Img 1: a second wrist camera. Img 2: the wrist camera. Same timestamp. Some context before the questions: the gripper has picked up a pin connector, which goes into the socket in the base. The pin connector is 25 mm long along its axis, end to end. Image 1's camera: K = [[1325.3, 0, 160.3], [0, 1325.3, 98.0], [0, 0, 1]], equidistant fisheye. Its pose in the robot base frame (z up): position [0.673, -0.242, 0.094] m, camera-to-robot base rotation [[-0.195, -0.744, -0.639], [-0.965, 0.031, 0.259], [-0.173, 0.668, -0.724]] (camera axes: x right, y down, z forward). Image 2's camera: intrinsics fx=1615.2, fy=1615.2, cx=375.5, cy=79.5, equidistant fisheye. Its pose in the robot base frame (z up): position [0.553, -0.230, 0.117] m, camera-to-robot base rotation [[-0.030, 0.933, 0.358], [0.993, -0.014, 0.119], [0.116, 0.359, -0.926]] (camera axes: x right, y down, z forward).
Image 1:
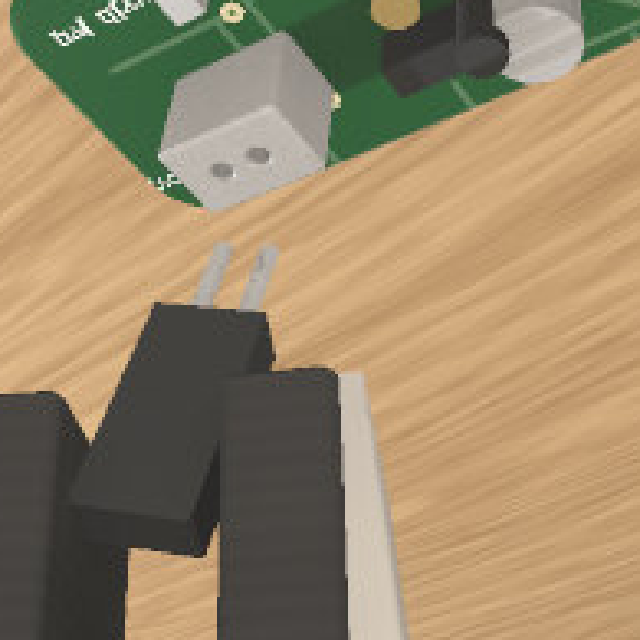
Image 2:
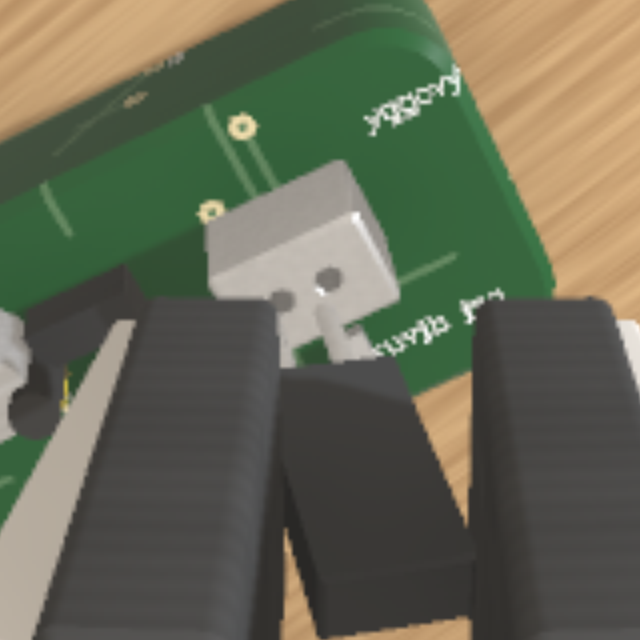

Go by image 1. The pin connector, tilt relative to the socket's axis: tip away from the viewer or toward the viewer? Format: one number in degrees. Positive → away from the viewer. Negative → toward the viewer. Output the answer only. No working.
3
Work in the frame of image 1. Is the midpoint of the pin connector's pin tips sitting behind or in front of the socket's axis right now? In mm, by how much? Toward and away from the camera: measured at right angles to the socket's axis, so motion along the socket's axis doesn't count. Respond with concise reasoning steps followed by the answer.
Image 1: tip at (246, 249), socket at (240, 165)
Image 2: tip at (297, 314), socket at (305, 292)
Let g be the gap along the axis, d the offset away from image 1's camera, and s the offset to the right in image 1
s ≈ 1.6 mm
In image 1 it looks 6.0 mm out along the axis: 0.72 g + 0.7 d - 0.01 s = 6.0
In image 2 it looks 1.3 mm out along the axis: 0.48 g - 0.8 d - 0.36 s = 1.3
Solving: g = 6.7 mm, d = 1.7 mm
Answer: 1.7 mm behind
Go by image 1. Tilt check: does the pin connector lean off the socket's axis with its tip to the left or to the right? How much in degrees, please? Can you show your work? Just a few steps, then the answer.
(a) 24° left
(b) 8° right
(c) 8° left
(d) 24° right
Tip at (246, 249)
20 mm back along its center line: (162, 463)
If it were straight, that would be at (205, 483)
The difference has a component of 45.8 px to the left
At about 15.82 px/mm, that's 45.8 / 15.82 = 2.9 mm
Its tail end leans asin(2.9 / 20) = 8° that way, so its tip points to the right
Answer: b
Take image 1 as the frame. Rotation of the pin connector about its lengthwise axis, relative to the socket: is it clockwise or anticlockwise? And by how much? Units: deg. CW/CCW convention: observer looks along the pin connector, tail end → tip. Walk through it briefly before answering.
Across its tip, its midline runs from (215, 247) to (278, 251)
Matched to the socket, that would run from (221, 257) to (273, 241)
So it's rolled about 25° clockwise
Answer: 25° clockwise
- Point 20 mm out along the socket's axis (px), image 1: (199, 379)
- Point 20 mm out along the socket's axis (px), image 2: (334, 465)
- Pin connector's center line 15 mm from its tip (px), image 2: (351, 469)
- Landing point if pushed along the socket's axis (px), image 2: (289, 264)
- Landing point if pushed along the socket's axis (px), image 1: (258, 184)
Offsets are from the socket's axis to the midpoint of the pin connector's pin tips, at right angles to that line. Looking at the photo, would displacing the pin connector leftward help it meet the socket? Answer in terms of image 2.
No
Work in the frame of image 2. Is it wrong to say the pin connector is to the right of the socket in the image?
Yes
